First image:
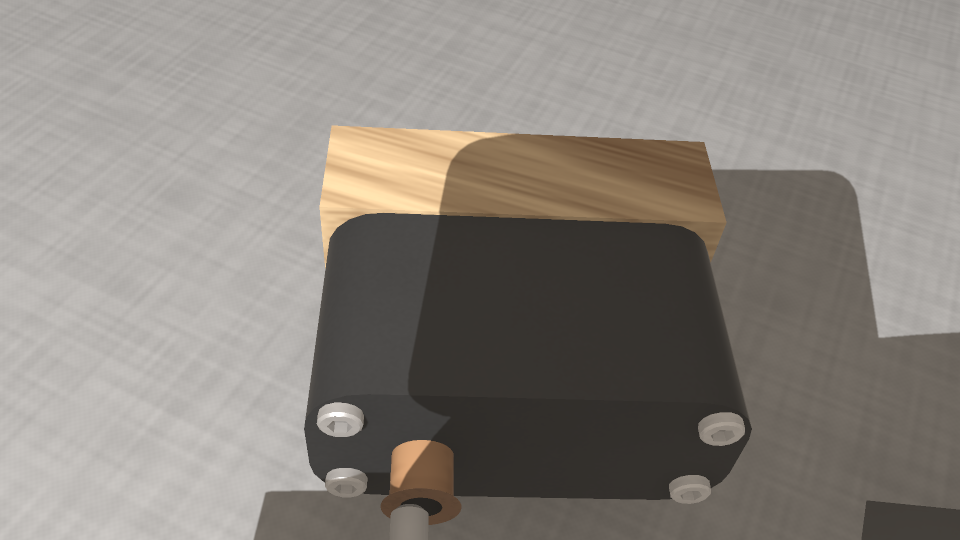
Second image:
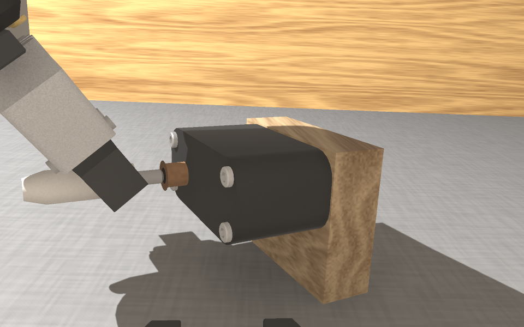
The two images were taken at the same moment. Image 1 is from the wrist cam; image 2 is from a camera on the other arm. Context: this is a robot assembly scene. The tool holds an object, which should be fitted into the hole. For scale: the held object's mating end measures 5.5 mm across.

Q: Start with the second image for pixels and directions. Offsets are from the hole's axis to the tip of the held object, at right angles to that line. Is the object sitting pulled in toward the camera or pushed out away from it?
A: Pushed out away from the camera, 2 mm.

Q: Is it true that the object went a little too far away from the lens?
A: Yes

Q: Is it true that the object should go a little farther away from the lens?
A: No
